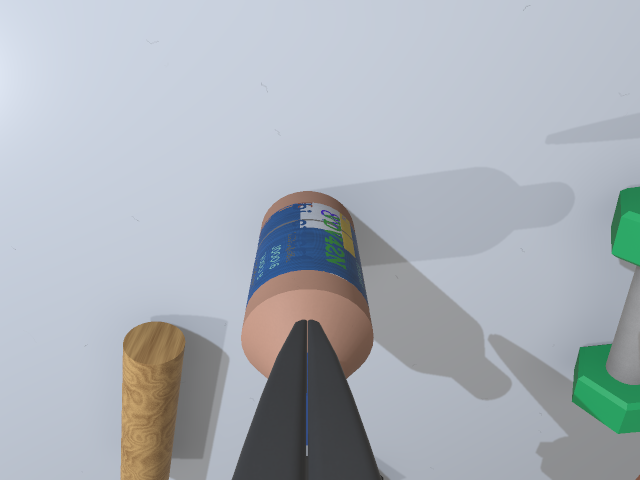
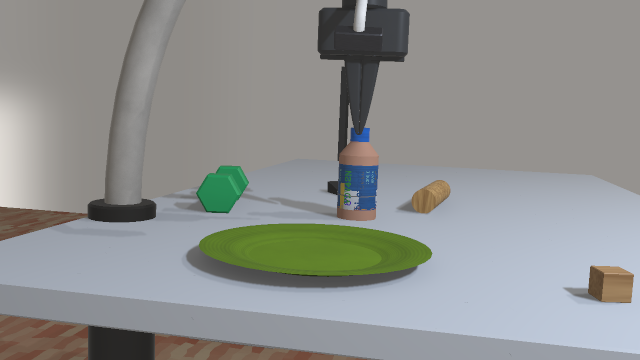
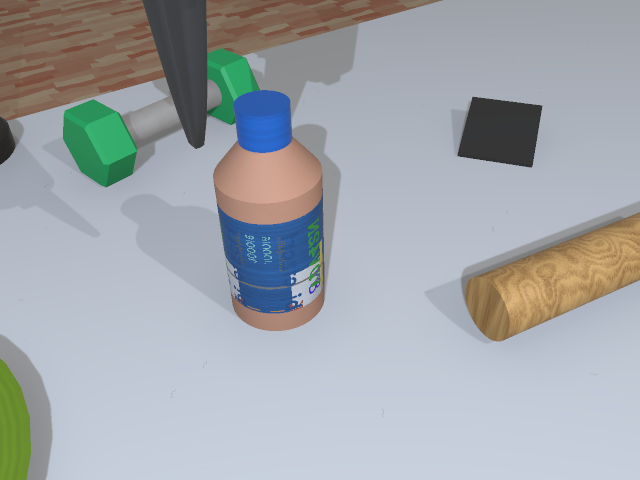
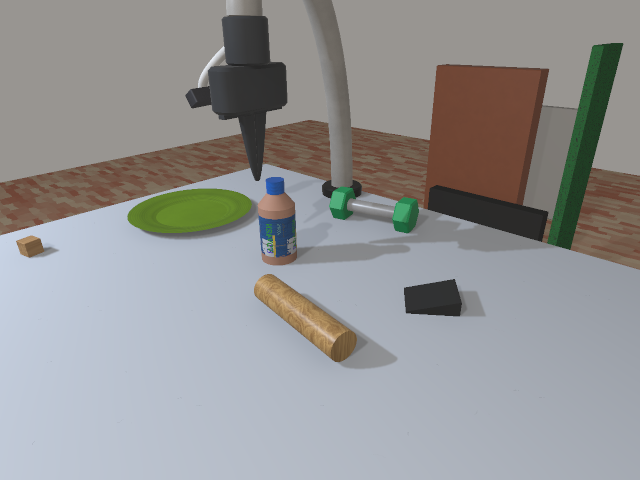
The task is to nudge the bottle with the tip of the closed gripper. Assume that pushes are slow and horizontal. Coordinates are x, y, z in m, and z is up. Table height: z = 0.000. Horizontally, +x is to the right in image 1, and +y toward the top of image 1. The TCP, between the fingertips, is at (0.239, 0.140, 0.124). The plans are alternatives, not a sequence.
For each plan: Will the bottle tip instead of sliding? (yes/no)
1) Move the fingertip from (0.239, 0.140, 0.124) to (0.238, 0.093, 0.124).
yes
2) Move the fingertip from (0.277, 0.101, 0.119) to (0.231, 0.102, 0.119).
yes
